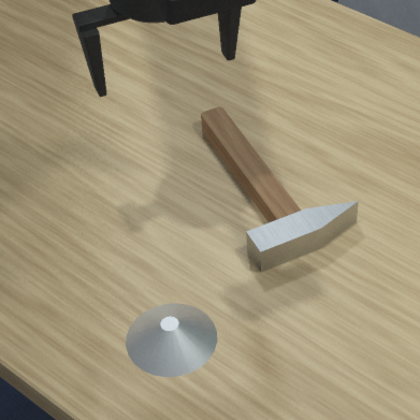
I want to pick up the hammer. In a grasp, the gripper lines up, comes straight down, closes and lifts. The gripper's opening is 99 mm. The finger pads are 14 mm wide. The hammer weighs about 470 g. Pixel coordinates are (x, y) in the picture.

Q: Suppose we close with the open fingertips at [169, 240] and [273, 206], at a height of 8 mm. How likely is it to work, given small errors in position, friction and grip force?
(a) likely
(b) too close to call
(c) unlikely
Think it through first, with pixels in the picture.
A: Way in: a finger hits the hammer at [275, 200].
Answer: c
